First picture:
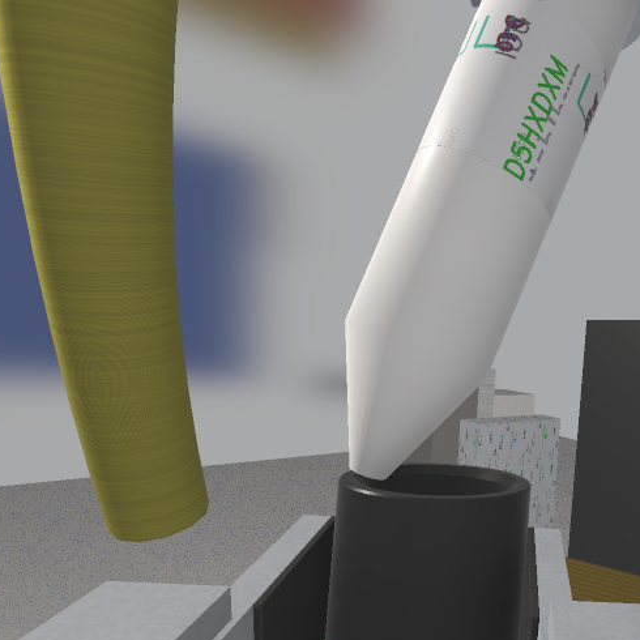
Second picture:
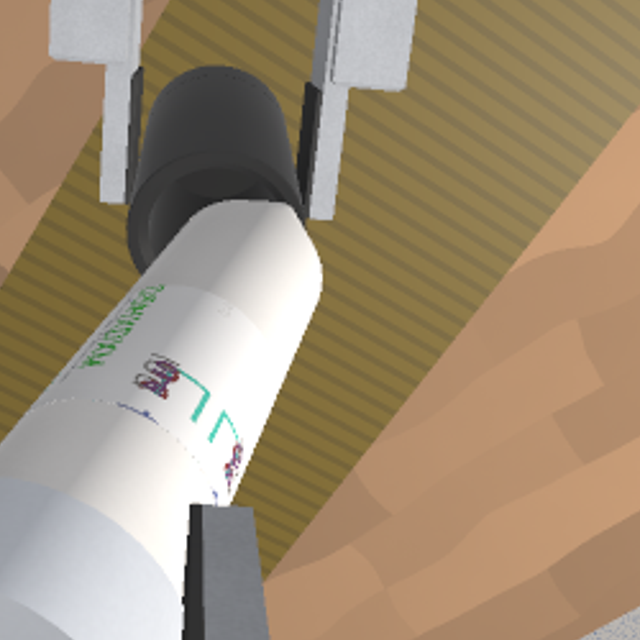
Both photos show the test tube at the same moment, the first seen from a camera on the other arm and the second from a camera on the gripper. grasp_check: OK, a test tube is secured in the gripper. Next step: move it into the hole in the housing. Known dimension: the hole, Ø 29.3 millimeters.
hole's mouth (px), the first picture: (439,477)
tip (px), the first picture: (368,472)
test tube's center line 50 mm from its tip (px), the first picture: (466,237)
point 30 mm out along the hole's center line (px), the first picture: (451,334)
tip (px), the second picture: (279,217)
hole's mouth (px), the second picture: (216,235)
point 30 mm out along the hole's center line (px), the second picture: (216,307)
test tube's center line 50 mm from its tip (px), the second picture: (205,337)
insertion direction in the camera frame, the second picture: [-0.04, -0.46, 0.89]
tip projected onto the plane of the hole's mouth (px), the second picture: (279,215)
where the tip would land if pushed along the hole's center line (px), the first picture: (367,478)
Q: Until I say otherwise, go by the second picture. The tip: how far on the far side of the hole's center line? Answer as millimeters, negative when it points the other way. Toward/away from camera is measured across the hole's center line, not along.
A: -4
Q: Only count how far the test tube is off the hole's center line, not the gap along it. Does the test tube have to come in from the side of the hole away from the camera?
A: No
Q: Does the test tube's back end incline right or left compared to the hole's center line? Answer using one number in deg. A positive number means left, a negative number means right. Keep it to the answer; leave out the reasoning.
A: 17
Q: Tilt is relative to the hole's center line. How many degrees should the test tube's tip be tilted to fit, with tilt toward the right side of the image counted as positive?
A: -17°
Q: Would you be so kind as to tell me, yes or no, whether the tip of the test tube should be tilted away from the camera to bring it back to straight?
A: No
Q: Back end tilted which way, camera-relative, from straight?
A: Toward the camera.
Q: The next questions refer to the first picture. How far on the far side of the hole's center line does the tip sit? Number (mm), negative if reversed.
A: -3
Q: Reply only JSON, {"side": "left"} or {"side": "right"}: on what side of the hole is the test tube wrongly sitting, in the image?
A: {"side": "left"}
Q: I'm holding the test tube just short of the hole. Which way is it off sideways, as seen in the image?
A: Left.
